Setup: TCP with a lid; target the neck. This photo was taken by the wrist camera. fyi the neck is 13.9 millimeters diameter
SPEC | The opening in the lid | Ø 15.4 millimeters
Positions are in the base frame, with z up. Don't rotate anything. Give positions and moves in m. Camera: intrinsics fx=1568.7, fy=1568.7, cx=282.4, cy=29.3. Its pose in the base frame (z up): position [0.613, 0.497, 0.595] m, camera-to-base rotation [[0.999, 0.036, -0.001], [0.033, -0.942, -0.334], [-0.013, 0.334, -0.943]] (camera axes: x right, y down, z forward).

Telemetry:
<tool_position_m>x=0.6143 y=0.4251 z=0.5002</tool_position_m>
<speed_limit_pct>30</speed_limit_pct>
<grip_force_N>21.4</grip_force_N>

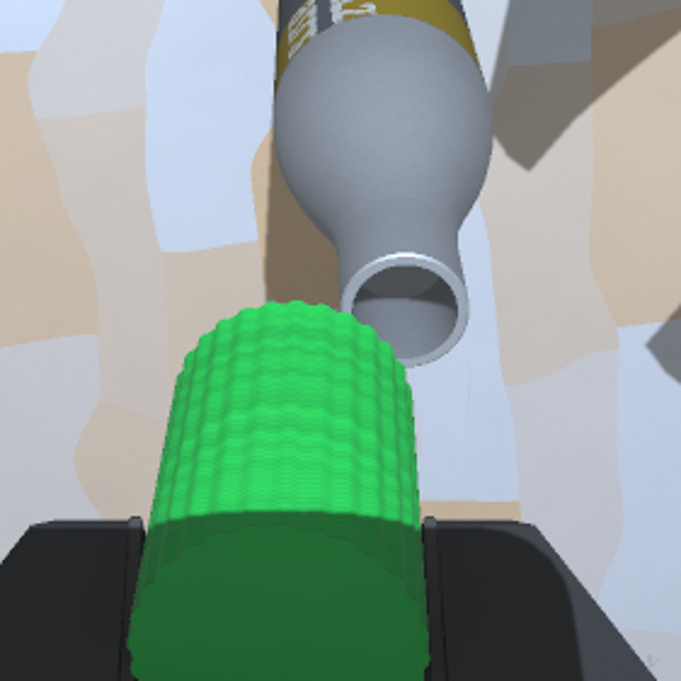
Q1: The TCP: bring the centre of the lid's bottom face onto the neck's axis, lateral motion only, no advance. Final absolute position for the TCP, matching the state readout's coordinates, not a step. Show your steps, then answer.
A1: Now at x=0.6143 y=0.4251 z=0.5002
Move by x=0.0121 y=-0.0112 z=0.0000
x: 0.6143 + 0.0121 = 0.6264
y: 0.4251 - 0.0112 = 0.4139
z: 0.5002 + 0.0000 = 0.5002
Answer: x=0.6264 y=0.4139 z=0.5002
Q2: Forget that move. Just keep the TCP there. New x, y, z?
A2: x=0.6143 y=0.4251 z=0.5002
